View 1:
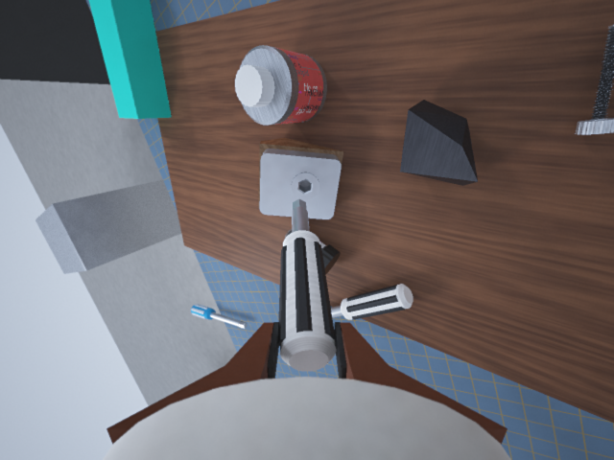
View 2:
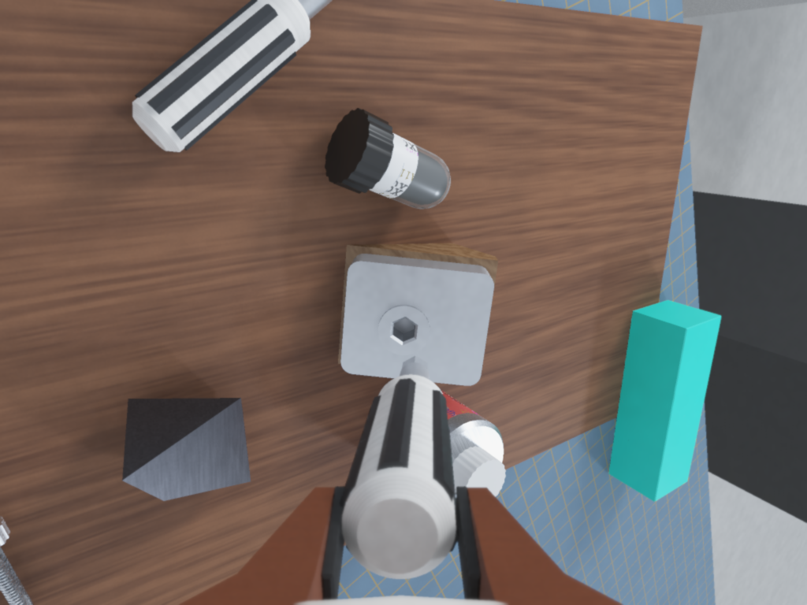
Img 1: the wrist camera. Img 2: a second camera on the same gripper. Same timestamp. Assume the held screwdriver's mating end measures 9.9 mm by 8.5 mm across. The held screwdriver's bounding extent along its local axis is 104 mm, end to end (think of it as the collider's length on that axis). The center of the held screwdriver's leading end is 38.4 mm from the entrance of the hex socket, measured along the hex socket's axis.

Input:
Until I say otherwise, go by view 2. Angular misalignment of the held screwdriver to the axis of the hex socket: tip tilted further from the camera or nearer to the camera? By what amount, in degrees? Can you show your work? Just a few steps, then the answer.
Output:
Tip at [415, 368]
50 mm back along its center line: [409, 419]
If it were straight, that would be at [415, 441]
The difference has a component of 21.1 px nearer to the camera
At about 3.44 px/mm, that's 21.1 / 3.44 = 6.1 mm
Its rear end leans asin(6.1 / 50) = 7° that way, so its tip points further from the camera
Answer: 7° further
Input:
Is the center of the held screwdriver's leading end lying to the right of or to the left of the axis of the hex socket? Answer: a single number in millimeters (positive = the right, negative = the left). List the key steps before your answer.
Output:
Tip at [415, 368], hex socket at [403, 331]
Gap along the axis ≈ 38.4 mm
Pushed straight in, it lands at [415, 333]
Its miss has a component of 11.5 px to the right
Scale that way ≈ 2.41 px/mm
Offset = 11.5 / 2.41 = 4.8 mm
Answer: 4.8
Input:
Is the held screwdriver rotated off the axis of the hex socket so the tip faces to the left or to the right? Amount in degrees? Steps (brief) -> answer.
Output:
Tip at [415, 368]
50 mm back along its center line: [409, 419]
If it were straight, that would be at [415, 441]
The difference has a component of 6.0 px to the left
At about 3.82 px/mm, that's 6.0 / 3.82 = 1.6 mm
Its rear end leans asin(1.6 / 50) = 2° that way, so its tip points to the right
Answer: 2° right
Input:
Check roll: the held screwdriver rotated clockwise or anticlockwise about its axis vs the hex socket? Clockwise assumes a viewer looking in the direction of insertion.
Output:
anticlockwise
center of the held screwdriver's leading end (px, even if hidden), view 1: [299, 205]
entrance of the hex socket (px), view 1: [305, 186]
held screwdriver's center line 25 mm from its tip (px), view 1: [300, 227]
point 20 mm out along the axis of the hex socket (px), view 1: [305, 196]
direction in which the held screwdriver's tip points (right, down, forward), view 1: [-0.05, -0.58, 0.81]
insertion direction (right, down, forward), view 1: [-0.03, -0.47, 0.88]
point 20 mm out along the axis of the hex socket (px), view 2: [402, 347]
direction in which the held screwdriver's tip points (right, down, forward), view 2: [0.05, -0.15, 0.99]
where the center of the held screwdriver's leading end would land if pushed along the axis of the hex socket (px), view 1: [299, 185]
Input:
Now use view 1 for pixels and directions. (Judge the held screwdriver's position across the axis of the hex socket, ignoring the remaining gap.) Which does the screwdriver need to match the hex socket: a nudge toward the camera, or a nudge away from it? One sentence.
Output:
It needs a nudge away from the camera.
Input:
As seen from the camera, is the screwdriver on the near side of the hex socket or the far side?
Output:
near
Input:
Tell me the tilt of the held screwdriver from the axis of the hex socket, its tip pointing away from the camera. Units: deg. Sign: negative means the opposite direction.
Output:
-7
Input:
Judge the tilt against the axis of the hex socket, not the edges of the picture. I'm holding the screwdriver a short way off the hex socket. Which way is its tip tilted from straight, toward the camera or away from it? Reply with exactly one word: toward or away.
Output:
toward
